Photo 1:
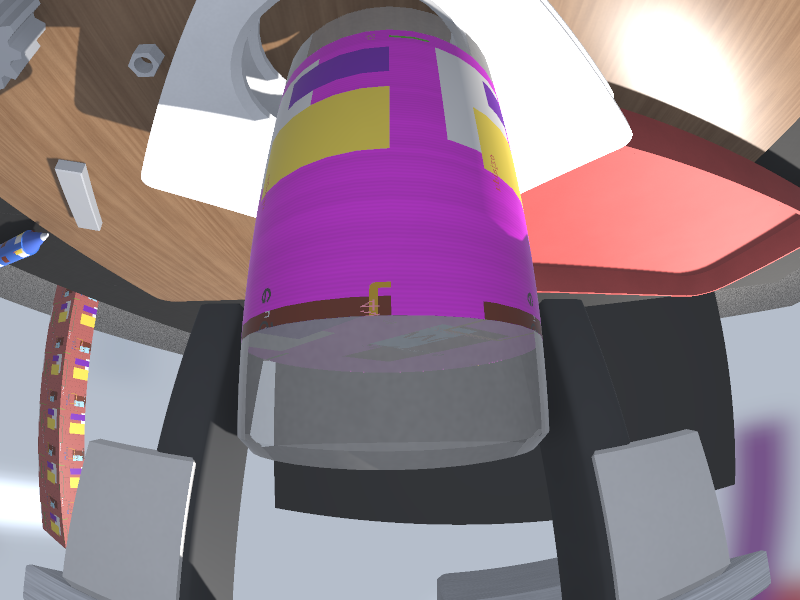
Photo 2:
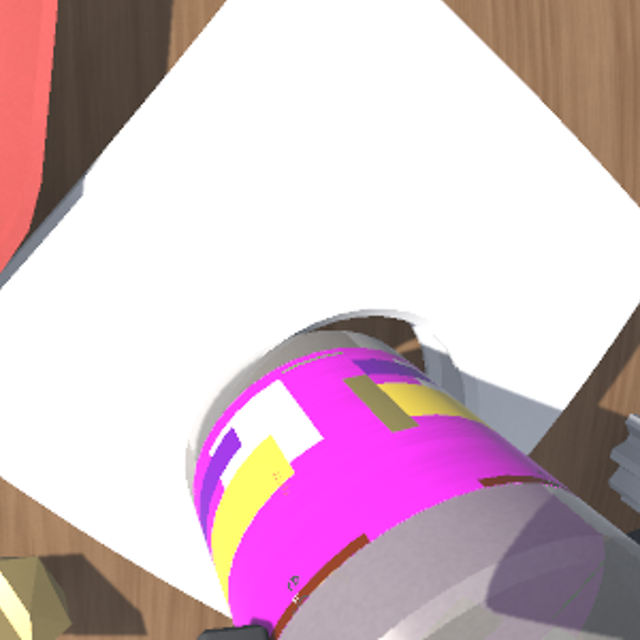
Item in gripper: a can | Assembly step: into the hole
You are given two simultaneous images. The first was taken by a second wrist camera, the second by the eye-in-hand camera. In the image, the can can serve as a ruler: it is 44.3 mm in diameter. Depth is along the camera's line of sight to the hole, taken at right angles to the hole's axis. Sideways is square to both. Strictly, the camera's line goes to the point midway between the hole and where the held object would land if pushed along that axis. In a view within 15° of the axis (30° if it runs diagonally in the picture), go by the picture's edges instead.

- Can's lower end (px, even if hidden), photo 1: [389, 87]
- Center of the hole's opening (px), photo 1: [349, 82]
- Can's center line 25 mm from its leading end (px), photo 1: [389, 174]
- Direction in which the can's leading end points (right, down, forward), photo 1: [-0.02, -0.95, 0.31]
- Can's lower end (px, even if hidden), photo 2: [306, 441]
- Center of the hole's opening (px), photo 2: [351, 444]
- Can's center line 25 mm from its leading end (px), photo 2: [355, 511]
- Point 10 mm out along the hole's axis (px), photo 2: [371, 469]
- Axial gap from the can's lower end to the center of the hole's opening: 0 mm
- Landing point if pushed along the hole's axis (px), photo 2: [306, 441]
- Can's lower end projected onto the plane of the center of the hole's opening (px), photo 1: [389, 87]
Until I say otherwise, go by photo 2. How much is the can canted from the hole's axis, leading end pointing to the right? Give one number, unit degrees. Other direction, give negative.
0
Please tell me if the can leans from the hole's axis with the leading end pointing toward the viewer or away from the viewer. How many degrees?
0°
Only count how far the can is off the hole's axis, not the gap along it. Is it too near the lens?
Yes
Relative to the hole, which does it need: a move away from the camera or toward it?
away
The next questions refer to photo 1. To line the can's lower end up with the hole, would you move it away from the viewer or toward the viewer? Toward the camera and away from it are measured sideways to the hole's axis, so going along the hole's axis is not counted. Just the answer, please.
Toward
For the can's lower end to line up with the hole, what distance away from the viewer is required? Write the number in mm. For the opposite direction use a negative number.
-1
